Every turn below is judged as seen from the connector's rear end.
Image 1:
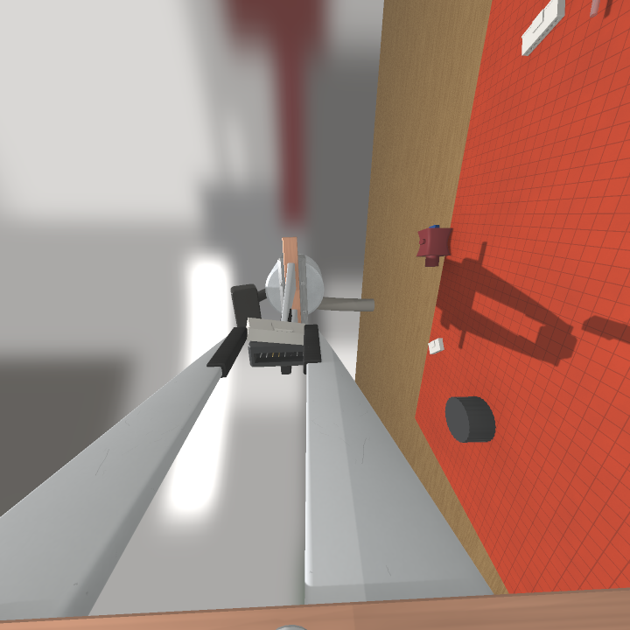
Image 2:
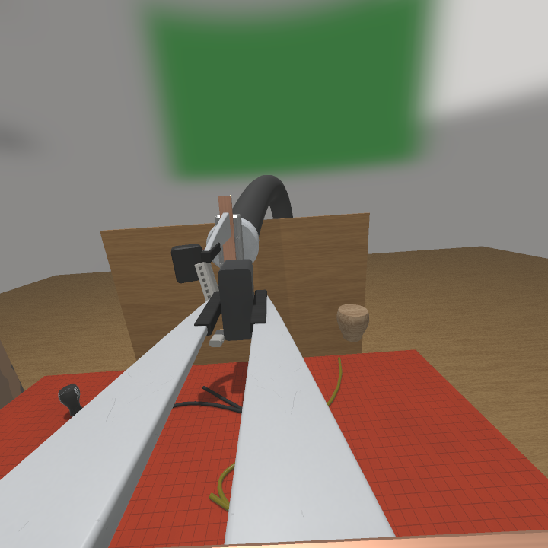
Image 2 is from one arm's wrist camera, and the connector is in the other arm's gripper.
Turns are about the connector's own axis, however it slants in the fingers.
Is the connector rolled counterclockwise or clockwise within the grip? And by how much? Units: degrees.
clockwise, 15°
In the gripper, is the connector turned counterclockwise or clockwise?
clockwise
